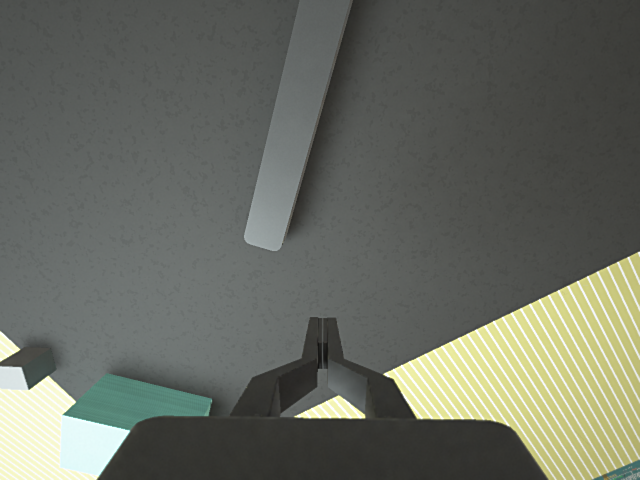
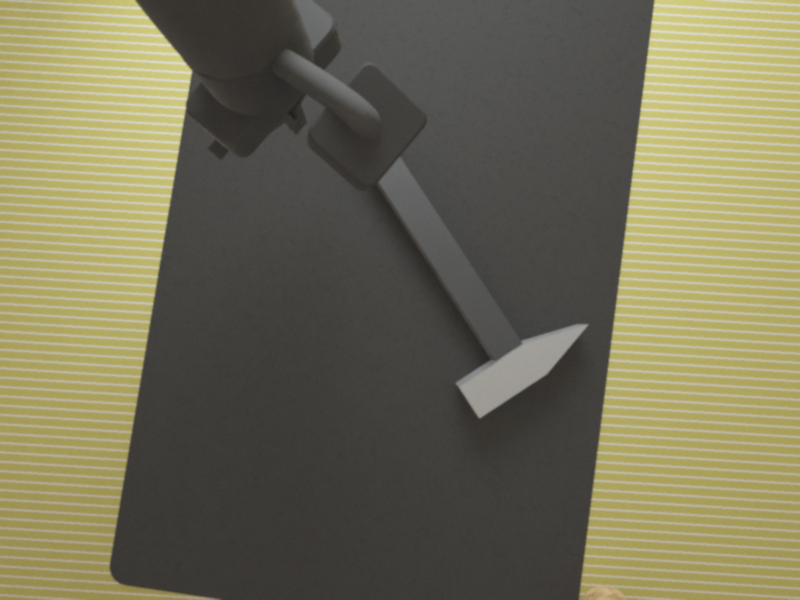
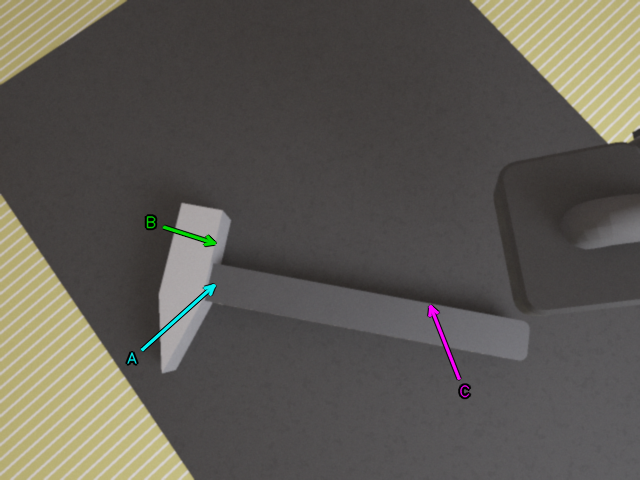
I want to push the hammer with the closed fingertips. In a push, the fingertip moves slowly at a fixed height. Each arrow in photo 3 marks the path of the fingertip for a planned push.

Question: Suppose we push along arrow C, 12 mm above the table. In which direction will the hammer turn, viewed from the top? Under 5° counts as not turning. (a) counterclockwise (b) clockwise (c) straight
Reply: a
